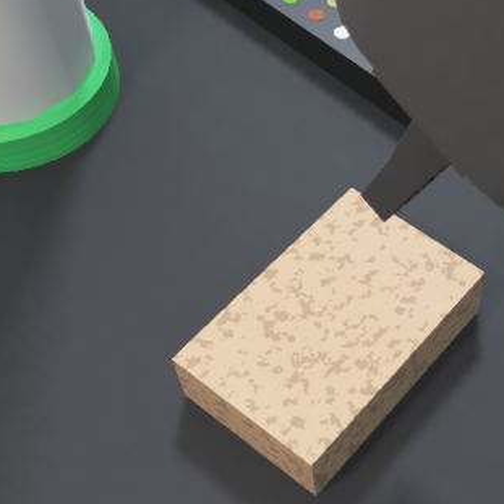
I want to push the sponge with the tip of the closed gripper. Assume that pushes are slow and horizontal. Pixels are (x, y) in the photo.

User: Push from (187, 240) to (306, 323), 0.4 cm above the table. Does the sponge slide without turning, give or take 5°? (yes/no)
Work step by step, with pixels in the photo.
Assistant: In the photo, it goes mostly right.
The center of mass is at (334, 333). Projected to the push's height, it's at (335, 346).
The push's line passes through the center of mass.
Pushing right, through the center of mass, slides it with almost no turn.
Answer: yes
